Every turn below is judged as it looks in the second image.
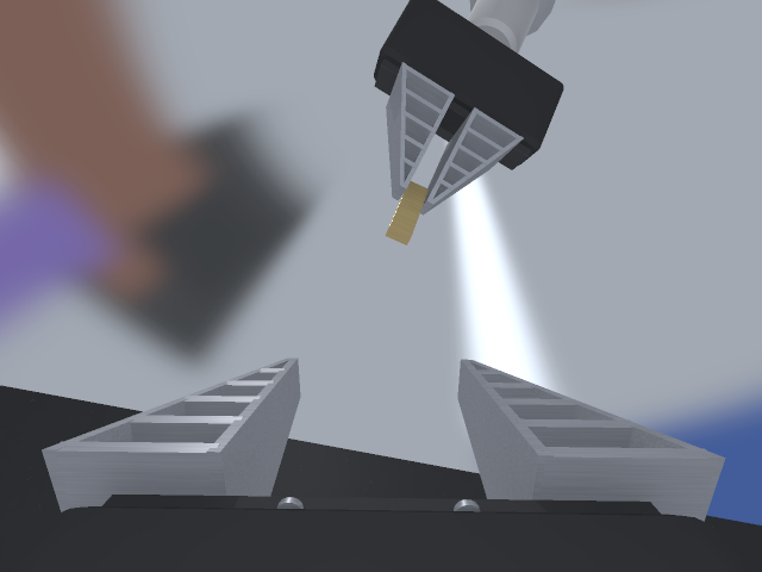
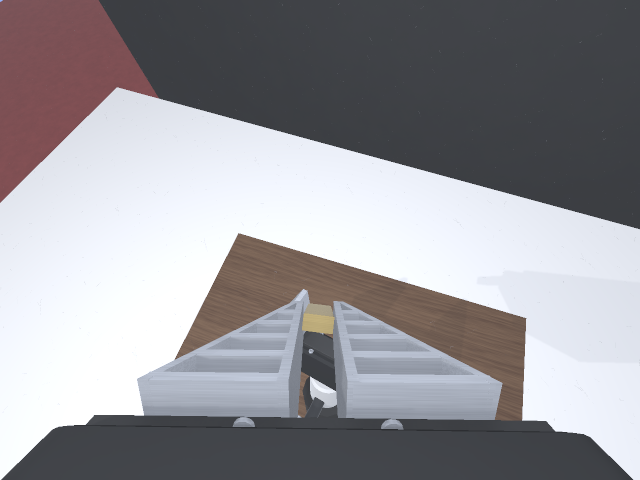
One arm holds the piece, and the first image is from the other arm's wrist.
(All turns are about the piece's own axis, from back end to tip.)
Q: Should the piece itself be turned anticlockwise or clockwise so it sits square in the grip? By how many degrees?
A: anticlockwise, 6.4°
